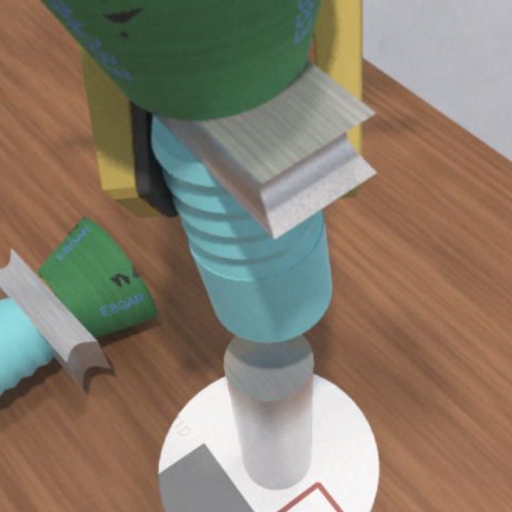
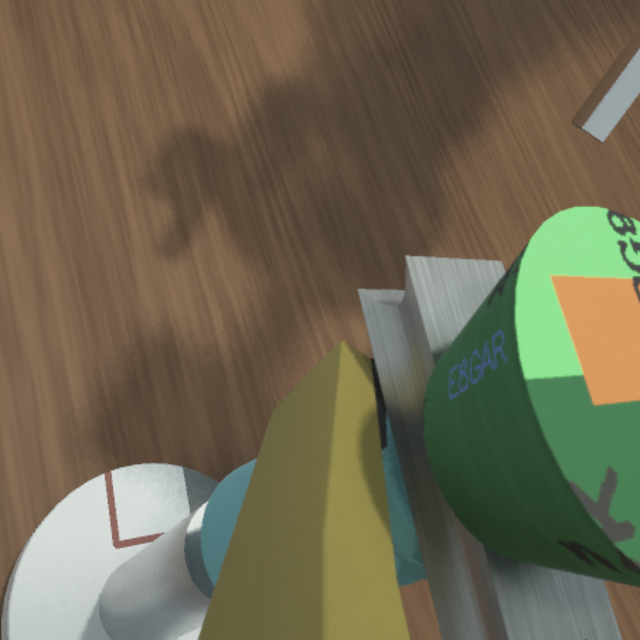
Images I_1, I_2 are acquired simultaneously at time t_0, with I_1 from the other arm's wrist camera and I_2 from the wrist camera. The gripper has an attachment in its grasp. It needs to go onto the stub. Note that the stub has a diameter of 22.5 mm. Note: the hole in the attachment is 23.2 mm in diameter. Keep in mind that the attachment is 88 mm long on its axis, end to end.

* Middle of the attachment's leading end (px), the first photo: [272, 290]
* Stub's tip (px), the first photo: [268, 360]
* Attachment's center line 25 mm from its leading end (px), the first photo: [254, 219]
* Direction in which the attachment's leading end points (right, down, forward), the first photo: [0.07, 0.54, 0.84]
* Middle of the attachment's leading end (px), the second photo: [269, 537]
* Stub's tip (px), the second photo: [237, 547]
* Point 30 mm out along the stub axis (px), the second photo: [300, 511]
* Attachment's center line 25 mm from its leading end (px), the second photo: [345, 507]
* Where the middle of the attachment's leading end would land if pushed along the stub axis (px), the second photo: [221, 564]
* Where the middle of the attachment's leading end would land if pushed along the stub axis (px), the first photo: [276, 344]
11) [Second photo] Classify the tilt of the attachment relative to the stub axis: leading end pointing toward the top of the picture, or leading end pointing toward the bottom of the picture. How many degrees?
4° up
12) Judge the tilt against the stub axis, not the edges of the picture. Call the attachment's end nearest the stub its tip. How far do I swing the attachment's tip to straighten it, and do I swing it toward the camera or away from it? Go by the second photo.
4°, away from the camera
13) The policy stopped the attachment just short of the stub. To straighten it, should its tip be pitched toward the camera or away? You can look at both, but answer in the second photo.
Its tip should be pitched away from the camera.
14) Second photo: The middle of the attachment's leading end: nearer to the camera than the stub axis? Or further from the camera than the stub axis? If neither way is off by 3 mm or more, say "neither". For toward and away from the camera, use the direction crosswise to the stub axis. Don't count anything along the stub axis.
Nearer
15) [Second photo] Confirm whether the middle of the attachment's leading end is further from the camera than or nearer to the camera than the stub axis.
Nearer
